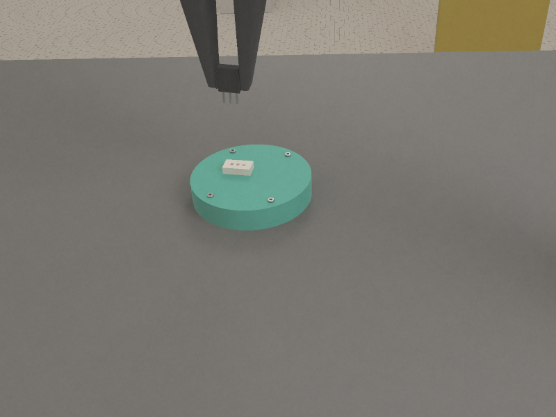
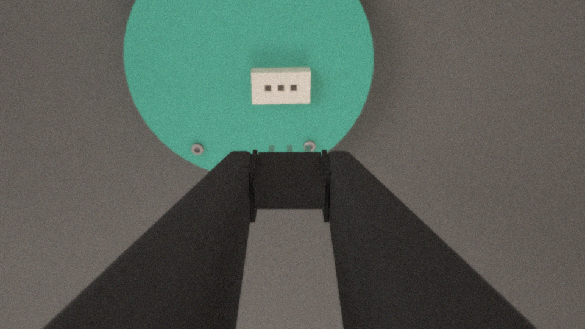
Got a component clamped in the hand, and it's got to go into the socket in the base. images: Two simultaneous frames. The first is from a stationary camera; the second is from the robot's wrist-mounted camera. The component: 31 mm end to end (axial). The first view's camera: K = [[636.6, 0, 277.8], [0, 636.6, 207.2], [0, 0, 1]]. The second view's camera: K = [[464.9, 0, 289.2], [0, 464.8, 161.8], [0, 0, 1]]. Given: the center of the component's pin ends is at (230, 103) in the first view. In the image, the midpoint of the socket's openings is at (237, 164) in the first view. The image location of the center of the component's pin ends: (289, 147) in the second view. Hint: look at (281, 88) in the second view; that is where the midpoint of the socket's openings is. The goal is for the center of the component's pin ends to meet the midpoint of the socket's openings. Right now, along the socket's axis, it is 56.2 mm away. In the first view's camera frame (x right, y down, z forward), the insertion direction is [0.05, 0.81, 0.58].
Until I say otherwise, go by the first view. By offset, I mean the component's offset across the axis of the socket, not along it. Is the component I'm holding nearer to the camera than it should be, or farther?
It's nearer than it should be.
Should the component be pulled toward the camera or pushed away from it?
pushed
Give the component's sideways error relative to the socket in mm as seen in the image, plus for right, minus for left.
-0.6 mm
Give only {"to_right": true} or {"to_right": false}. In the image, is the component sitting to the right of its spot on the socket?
{"to_right": false}
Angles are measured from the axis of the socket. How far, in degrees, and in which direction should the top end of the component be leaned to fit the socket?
2° to the left
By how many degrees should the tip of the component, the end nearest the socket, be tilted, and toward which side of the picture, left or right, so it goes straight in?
2° to the right
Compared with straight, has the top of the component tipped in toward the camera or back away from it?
It has tipped 7 degrees in toward the camera.
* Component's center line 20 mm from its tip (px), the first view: (229, 80)
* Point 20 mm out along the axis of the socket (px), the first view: (235, 142)
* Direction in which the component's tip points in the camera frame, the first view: [0.01, 0.74, 0.67]
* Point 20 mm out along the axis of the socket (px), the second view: (283, 107)
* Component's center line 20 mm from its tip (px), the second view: (289, 176)
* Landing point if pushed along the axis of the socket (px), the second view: (280, 82)
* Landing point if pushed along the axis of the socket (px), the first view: (237, 165)
